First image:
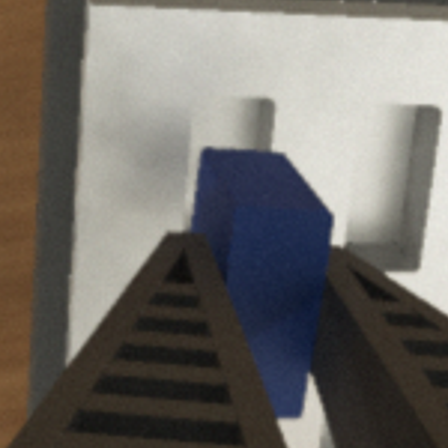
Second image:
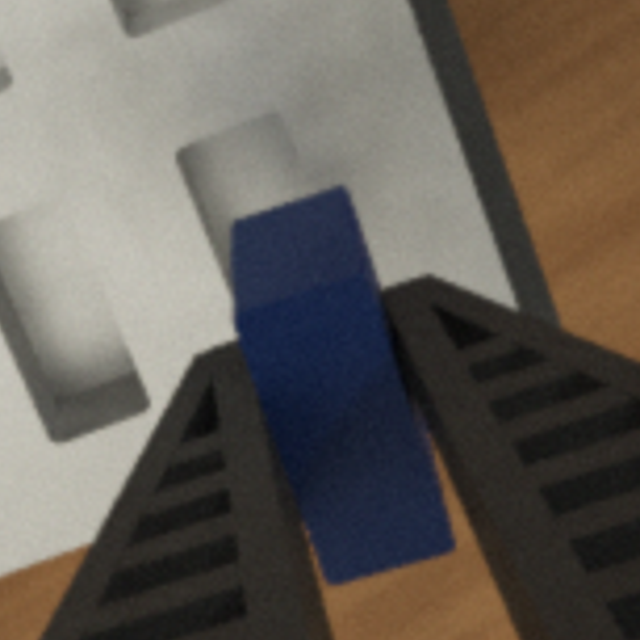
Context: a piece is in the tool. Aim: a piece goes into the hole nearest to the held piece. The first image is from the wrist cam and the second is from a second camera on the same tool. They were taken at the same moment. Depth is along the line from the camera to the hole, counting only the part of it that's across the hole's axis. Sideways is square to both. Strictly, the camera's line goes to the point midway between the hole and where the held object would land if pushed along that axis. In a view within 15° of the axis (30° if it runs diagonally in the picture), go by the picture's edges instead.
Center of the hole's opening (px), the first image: (227, 182)
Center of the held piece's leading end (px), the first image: (231, 244)
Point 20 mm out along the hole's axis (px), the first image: (248, 229)
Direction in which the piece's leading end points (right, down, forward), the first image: [-0.06, -0.33, 0.94]
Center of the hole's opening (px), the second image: (270, 241)
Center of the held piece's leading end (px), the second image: (329, 328)
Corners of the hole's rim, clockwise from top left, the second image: (171, 150), (280, 107), (366, 330), (260, 369)
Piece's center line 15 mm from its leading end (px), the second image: (340, 397)
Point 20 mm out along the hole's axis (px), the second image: (286, 309)
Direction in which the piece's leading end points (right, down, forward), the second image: [0.08, -0.35, 0.93]
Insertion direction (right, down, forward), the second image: [0.03, -0.33, 0.94]
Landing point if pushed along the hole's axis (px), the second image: (301, 234)
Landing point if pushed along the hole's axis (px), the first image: (205, 179)
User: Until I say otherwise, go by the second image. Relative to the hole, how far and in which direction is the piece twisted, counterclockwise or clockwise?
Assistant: It's twisted 2° clockwise.
